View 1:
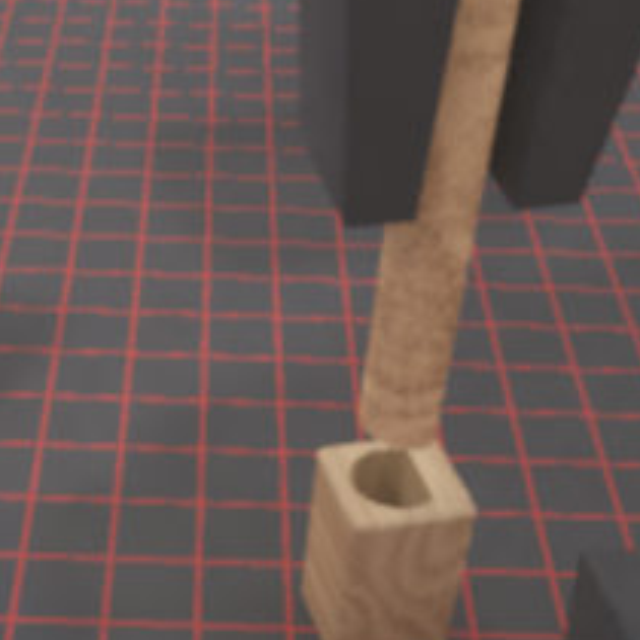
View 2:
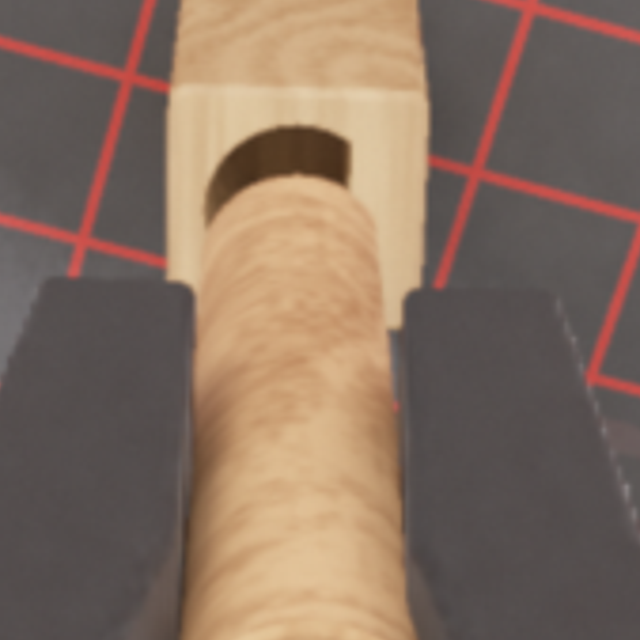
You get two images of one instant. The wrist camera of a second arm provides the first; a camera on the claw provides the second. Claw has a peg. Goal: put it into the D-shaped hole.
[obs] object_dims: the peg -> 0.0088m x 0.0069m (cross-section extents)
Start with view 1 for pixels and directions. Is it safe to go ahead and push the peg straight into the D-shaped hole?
No. Roll the peg 21 degrees anticlockwise, as seen from its back end. Then push it straight in.
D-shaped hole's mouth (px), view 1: (396, 478)
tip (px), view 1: (405, 422)
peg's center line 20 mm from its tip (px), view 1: (439, 227)
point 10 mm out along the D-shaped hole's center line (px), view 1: (410, 394)
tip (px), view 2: (295, 264)
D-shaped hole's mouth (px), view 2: (296, 212)
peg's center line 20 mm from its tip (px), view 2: (300, 430)
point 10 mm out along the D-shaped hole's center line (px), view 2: (295, 288)
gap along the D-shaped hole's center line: 6.8 mm
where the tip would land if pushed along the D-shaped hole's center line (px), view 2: (295, 214)
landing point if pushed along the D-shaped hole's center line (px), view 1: (396, 478)
